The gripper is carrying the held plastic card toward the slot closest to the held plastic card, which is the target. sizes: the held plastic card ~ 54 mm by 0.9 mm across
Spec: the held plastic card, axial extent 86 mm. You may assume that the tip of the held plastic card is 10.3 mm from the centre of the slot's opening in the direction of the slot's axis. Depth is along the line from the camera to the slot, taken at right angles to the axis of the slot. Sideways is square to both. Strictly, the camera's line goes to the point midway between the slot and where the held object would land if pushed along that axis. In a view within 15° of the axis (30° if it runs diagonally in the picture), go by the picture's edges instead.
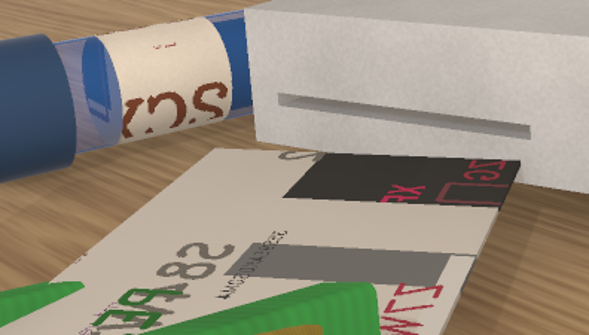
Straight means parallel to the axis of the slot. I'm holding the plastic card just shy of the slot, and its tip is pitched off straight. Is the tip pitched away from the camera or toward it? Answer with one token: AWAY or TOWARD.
AWAY
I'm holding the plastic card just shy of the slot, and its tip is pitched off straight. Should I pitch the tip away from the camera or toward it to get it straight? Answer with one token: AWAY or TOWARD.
TOWARD
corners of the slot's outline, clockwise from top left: (277, 92), (530, 125), (530, 140), (278, 105)
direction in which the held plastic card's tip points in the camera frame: [0.17, -0.21, 0.96]
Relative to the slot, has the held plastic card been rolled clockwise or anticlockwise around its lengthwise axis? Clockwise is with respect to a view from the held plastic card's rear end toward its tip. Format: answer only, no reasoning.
clockwise
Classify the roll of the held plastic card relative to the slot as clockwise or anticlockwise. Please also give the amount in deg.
clockwise, 2.2°
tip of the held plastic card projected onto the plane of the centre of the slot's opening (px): (401, 139)
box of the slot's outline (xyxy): [277, 92, 530, 140]
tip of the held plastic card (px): (364, 156)
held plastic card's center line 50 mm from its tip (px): (261, 278)
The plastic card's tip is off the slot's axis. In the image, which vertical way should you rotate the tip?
Down
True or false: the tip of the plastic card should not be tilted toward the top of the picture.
True
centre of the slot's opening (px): (395, 114)
